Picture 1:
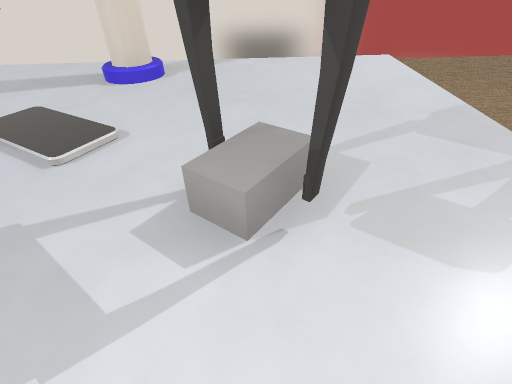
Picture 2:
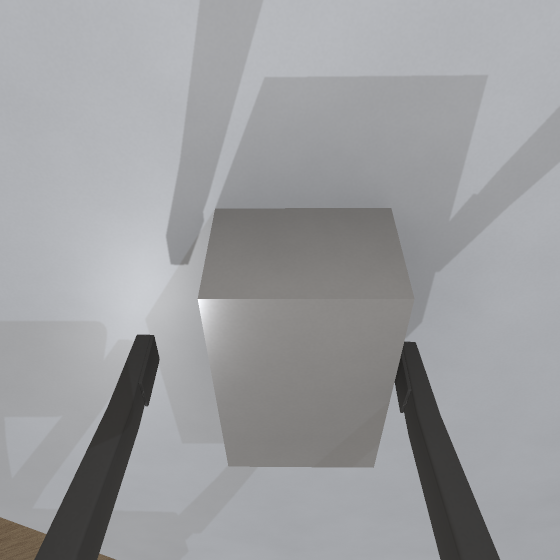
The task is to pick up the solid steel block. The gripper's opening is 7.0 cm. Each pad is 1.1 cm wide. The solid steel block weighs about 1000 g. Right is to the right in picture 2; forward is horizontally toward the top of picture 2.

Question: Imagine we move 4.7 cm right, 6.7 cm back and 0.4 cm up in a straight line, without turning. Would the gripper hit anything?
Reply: Yes.
